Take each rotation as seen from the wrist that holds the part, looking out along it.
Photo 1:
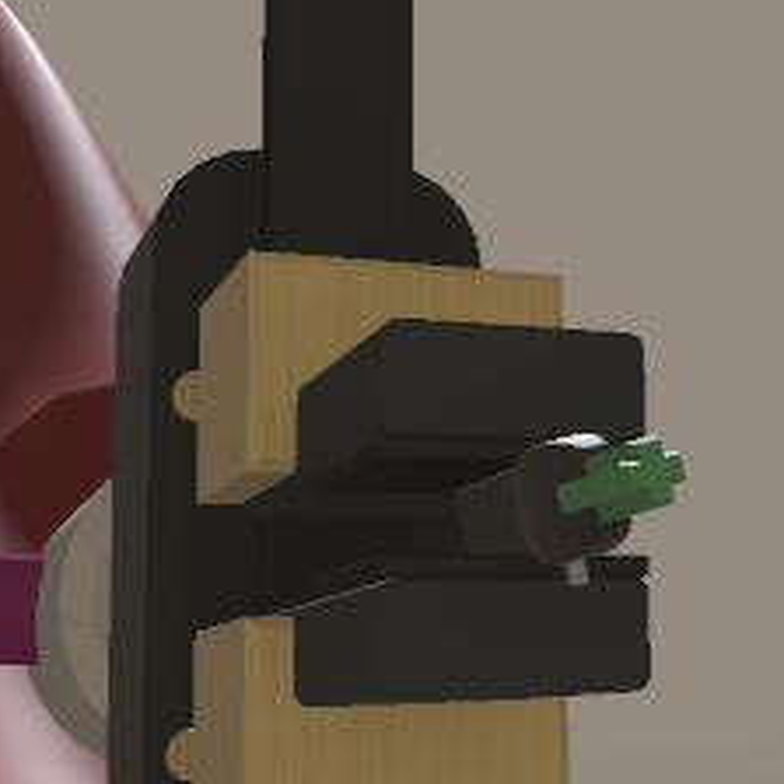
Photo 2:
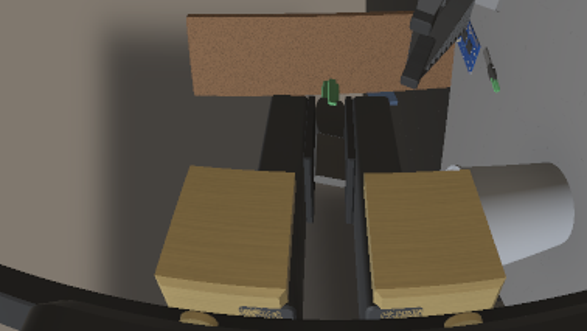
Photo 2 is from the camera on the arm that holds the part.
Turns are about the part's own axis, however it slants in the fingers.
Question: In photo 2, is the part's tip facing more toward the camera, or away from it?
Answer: away
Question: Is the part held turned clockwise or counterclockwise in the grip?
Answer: clockwise
